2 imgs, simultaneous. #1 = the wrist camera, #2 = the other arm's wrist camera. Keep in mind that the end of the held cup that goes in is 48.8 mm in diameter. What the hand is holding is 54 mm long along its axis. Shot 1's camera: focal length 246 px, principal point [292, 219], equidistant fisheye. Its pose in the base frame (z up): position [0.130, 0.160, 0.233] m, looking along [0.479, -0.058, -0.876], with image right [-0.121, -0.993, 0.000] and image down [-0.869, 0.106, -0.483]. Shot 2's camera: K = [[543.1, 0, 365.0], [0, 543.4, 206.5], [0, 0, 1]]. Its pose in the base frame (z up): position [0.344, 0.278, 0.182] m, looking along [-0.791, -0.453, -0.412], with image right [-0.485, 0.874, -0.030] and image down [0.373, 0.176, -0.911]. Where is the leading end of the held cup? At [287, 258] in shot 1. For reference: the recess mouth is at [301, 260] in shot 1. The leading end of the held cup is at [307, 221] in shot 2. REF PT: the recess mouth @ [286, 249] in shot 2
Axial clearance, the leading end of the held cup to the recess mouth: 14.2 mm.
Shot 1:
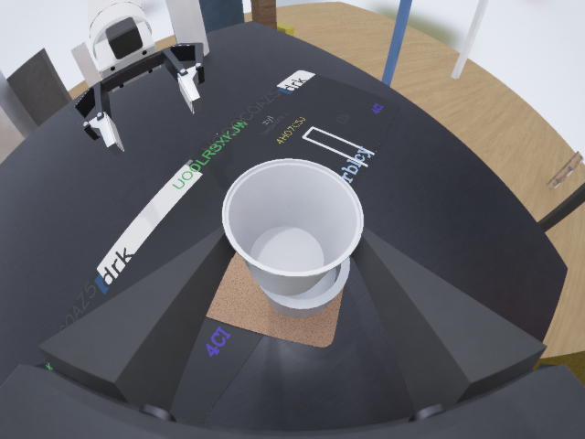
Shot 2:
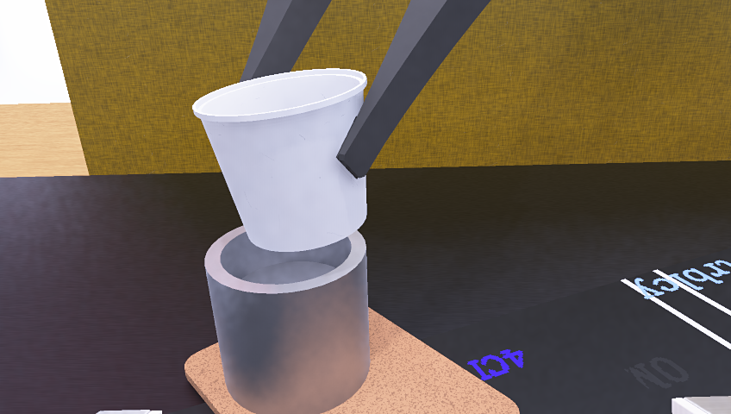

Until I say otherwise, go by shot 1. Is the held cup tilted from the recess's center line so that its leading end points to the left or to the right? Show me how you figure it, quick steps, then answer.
Leading end at [287, 258]
50 mm back along its center line: [293, 213]
If it were straight, that would be at [284, 220]
The difference has a component of 8.3 px to the right
At about 2.22 px/mm, that's 8.3 / 2.22 = 3.7 mm
Its tail end leans asin(3.7 / 50) = 4° that way, so its leading end points to the left
=> left

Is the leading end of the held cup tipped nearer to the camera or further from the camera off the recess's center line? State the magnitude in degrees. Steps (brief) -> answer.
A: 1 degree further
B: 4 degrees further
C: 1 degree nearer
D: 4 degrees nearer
Leading end at [287, 258]
50 mm back along its center line: [293, 213]
If it were straight, that would be at [284, 220]
The difference has a component of 7.6 px further from the camera
At about 1.93 px/mm, that's 7.6 / 1.93 = 3.9 mm
Its tail end leans asin(3.9 / 50) = 4° that way, so its leading end points nearer to the camera
=> D

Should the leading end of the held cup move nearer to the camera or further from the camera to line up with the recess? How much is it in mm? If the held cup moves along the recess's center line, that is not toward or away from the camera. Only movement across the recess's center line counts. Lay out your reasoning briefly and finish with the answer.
Shot 1: leading end at [287, 258], recess at [301, 260]
Shot 2: leading end at [307, 221], recess at [286, 249]
Let g be the gap along the axis, d the offset away from shot 1's camera, and s the offset to the right in shot 1
s ≈ -9.8 mm
In shot 1 it looks 0.1 mm out along the axis: 0.33 g + 0.94 d + 0.08 s = 0.1
In shot 2 it looks 10.4 mm out along the axis: 0.88 g - 0.32 d + 0.35 s = 10.4
Solving: g = 14.2 mm, d = -4.1 mm
=> further, 4.1 mm
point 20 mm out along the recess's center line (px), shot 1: [302, 249]
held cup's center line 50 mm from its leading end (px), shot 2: [282, 101]
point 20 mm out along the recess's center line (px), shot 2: [282, 206]
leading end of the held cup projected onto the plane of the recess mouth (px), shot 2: [310, 251]
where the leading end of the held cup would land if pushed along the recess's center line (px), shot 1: [287, 265]

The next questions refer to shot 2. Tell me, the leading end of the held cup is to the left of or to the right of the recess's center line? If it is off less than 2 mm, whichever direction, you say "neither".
right

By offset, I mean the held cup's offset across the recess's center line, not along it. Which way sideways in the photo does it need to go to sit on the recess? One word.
left
